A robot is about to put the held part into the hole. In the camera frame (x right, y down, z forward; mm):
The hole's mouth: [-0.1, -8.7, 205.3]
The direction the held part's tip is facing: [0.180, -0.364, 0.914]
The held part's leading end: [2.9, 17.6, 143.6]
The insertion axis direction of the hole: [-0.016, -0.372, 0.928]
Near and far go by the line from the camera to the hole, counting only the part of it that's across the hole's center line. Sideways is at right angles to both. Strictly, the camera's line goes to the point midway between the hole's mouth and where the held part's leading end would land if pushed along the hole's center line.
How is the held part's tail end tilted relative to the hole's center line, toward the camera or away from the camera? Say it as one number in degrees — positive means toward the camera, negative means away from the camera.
0.8

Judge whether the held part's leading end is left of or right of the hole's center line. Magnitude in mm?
right, 2 mm

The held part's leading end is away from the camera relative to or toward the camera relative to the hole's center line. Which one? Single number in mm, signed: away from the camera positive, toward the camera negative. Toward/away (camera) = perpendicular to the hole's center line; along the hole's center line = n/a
2

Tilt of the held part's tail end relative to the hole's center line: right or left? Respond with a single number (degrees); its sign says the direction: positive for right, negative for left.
-11.2
